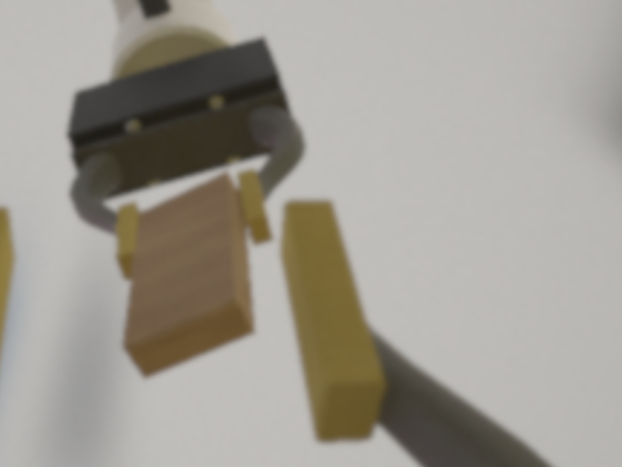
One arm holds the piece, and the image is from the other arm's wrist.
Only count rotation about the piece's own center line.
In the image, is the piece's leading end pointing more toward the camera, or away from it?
Toward

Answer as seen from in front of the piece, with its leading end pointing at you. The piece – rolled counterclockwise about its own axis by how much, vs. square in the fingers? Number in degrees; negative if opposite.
+12

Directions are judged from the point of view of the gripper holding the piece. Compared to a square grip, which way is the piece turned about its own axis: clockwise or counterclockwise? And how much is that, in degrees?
12° clockwise
